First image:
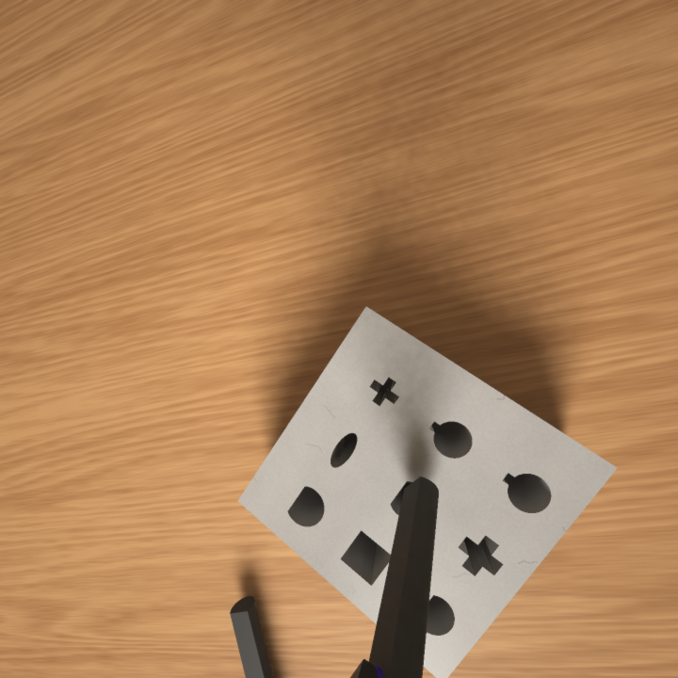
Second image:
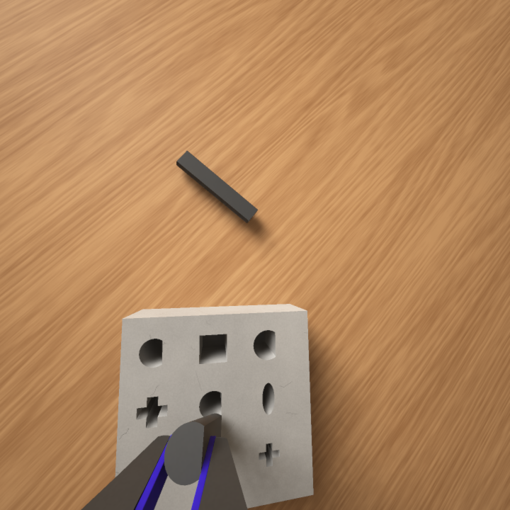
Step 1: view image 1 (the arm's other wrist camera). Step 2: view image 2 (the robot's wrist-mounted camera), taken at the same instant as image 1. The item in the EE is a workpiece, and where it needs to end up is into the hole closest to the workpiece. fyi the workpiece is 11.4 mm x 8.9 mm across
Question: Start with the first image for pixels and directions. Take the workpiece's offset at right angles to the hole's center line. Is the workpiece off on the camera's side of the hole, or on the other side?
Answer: the camera's side

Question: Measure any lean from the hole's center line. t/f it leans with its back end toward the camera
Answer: false

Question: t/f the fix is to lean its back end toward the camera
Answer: true

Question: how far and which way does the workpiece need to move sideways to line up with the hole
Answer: 4.4 mm left

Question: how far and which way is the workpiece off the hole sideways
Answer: 4.4 mm right

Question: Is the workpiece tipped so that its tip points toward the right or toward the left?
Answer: Its tip points toward the right.

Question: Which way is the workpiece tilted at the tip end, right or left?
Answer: Right

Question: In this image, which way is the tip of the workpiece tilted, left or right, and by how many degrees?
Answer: Right, 13 degrees
